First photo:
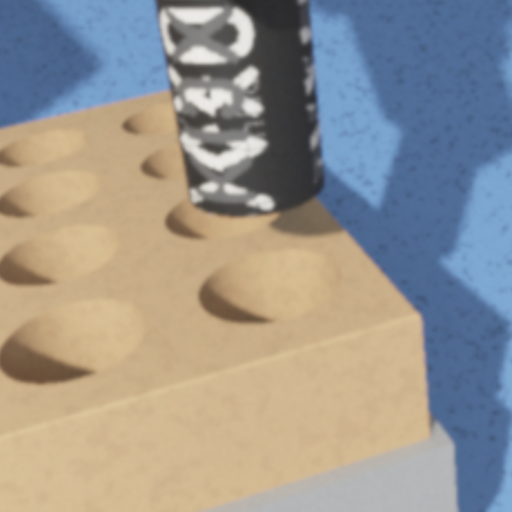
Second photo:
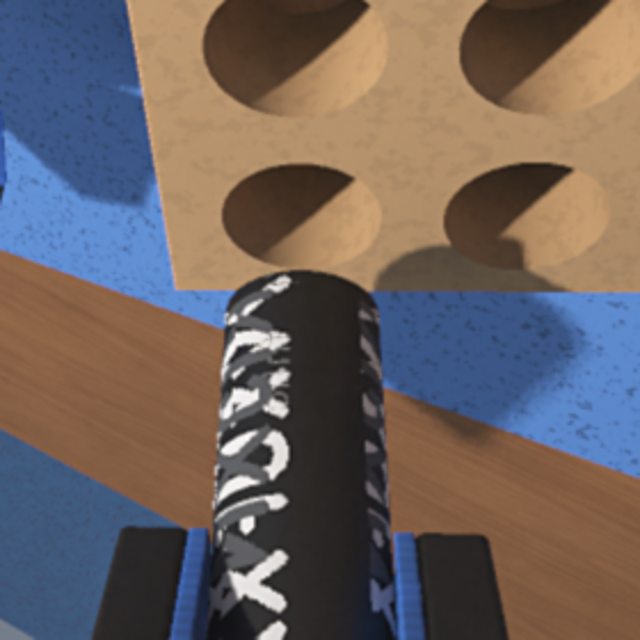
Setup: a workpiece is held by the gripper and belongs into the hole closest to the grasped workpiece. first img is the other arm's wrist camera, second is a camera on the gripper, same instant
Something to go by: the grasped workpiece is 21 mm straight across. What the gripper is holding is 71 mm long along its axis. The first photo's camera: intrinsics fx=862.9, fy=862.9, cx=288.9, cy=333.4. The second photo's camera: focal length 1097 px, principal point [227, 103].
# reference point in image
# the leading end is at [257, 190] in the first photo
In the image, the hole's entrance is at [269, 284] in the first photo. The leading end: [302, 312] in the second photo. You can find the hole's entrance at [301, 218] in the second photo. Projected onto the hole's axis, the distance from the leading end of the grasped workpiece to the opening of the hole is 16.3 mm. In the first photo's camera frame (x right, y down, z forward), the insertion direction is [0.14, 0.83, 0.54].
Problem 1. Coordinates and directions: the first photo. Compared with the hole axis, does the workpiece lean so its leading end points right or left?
left

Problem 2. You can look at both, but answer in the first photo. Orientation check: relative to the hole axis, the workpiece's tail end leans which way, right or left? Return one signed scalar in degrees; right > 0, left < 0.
2.5

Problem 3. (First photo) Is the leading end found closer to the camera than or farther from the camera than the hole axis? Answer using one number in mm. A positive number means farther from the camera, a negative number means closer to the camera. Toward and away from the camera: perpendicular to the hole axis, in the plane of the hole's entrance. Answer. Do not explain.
0
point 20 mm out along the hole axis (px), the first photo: [248, 170]
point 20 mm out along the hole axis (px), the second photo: [299, 331]
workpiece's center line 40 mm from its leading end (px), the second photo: [301, 615]
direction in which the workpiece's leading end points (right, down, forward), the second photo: [0.05, -0.71, 0.70]
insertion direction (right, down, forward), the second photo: [0.06, -0.68, 0.73]
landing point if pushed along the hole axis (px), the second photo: [303, 222]
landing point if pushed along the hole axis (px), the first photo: [273, 282]
